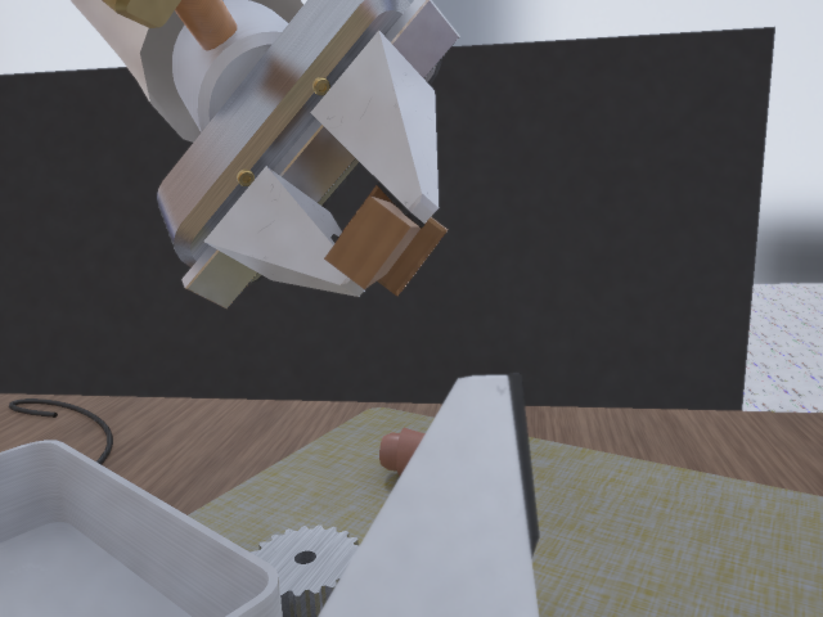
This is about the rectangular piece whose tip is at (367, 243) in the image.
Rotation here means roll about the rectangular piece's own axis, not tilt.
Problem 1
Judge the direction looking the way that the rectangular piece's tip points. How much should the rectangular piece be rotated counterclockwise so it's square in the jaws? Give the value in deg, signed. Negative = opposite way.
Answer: 5
